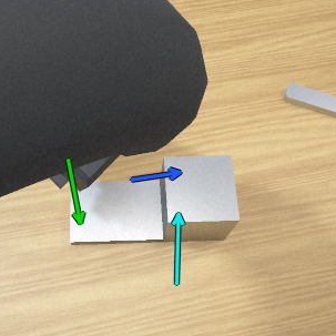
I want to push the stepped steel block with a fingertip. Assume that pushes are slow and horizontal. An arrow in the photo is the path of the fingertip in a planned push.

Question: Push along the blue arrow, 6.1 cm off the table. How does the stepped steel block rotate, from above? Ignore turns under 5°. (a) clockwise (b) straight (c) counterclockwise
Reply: a
